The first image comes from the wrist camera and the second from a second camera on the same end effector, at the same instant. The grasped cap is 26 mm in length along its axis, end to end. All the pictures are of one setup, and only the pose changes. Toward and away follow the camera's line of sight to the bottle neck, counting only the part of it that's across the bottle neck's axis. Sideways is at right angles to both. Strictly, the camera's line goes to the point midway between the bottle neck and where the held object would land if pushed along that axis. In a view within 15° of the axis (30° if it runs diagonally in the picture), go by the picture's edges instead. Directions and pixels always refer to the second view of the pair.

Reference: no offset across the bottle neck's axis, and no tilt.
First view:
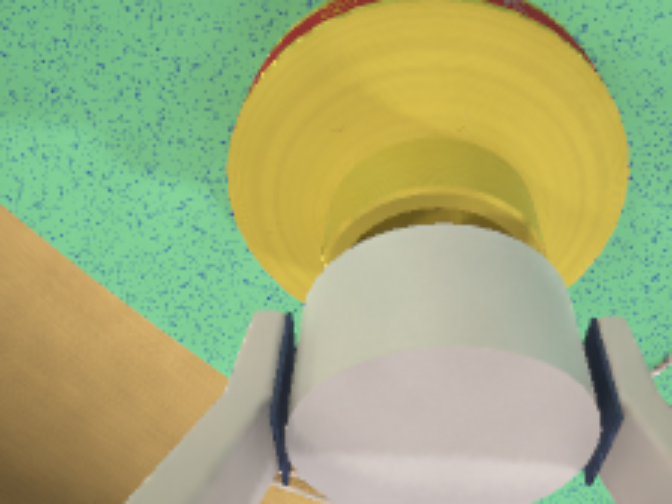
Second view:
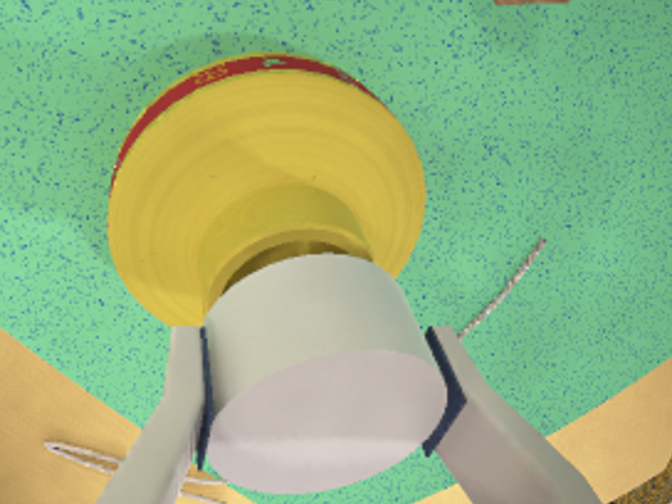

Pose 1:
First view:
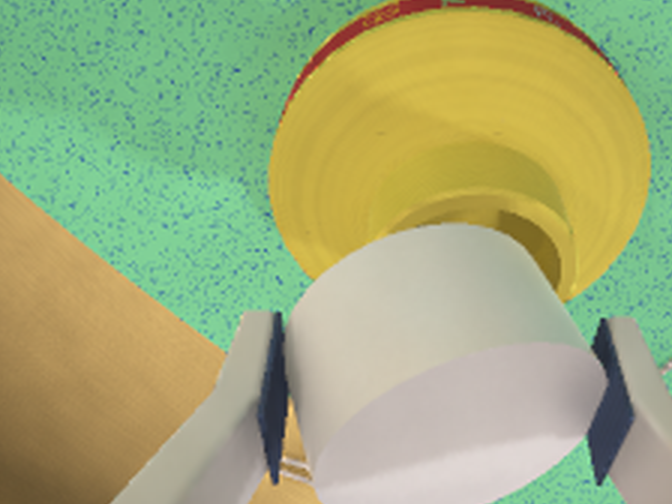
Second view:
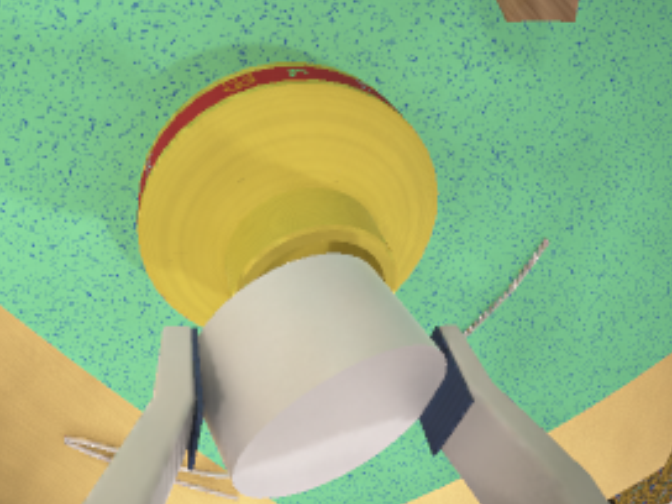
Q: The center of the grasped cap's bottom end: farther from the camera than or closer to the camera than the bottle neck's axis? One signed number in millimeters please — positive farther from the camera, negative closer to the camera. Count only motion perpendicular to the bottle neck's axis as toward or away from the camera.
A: -8.9
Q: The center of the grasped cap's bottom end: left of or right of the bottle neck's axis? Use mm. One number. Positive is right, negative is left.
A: -9.4
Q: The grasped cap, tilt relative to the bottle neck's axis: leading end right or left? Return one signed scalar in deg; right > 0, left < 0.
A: -15
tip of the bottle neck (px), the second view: (317, 298)
